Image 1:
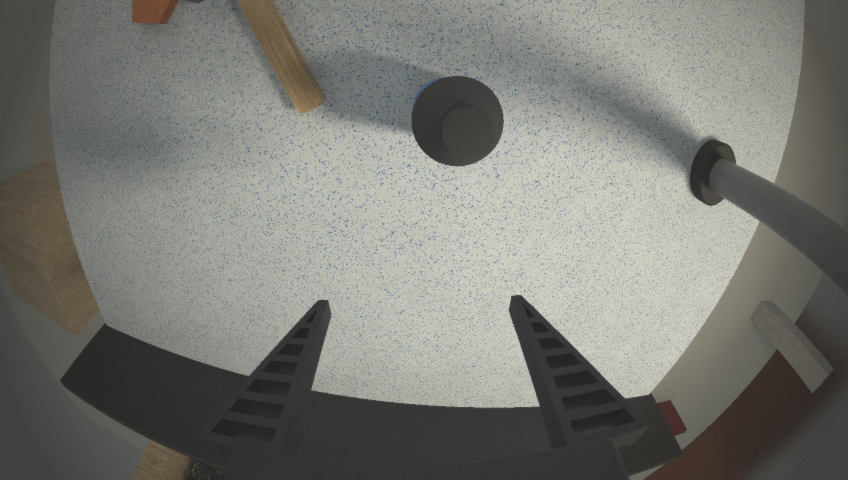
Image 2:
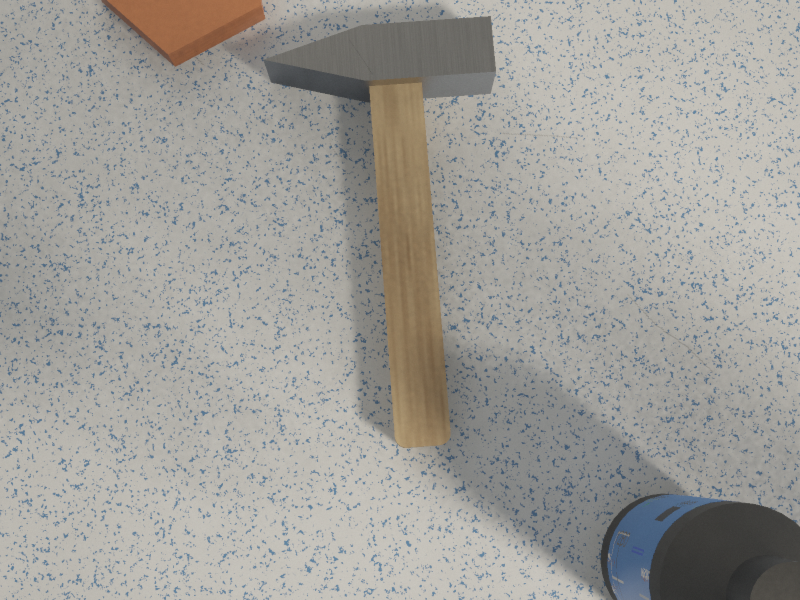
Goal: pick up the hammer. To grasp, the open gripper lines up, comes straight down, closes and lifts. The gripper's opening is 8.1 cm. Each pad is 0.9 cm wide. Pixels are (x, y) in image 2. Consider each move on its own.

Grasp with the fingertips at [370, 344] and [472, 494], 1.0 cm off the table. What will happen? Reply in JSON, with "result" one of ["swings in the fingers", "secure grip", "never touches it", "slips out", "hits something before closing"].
{"result": "slips out"}

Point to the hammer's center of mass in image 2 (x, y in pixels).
[401, 80]

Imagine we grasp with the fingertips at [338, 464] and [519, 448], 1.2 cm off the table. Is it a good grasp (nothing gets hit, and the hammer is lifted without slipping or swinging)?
No
